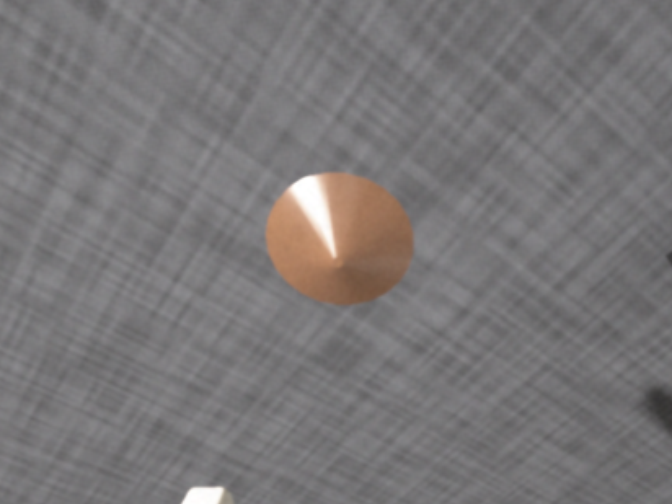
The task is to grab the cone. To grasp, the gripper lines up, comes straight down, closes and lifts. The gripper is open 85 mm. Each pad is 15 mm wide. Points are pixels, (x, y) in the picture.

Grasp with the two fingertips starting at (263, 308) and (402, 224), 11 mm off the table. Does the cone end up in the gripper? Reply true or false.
false
